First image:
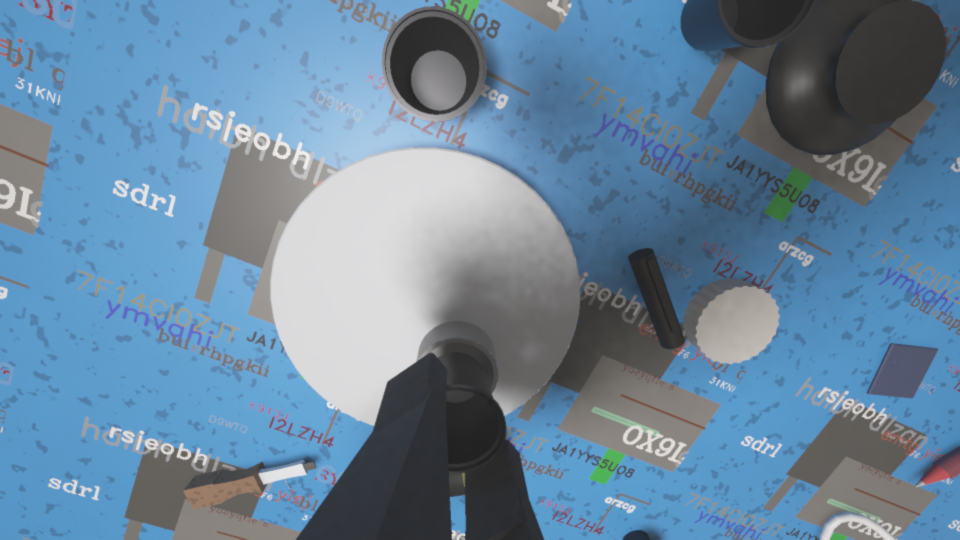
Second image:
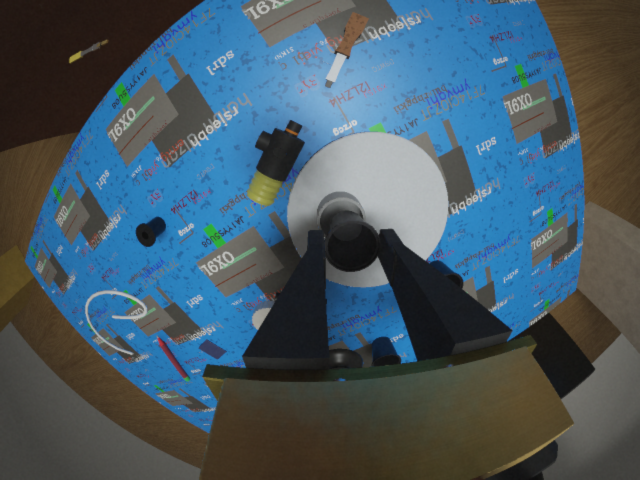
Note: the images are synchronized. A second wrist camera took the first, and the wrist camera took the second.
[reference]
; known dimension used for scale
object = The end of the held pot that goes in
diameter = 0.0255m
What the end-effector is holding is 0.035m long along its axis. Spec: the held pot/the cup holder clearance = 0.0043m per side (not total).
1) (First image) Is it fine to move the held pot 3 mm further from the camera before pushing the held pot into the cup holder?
Yes. It's already straight, so go ahead.
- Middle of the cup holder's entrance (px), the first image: [456, 376]
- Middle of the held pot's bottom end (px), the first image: [455, 378]
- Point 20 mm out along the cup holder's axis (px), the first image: [456, 402]
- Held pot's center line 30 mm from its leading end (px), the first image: [455, 423]
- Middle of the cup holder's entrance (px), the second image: [341, 221]
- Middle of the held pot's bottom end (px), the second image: [346, 226]
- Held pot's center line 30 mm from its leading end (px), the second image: [351, 244]
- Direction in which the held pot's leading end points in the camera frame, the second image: [-0.02, -0.44, 0.90]
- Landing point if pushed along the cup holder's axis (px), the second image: [345, 223]
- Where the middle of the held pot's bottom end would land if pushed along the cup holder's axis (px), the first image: [455, 369]
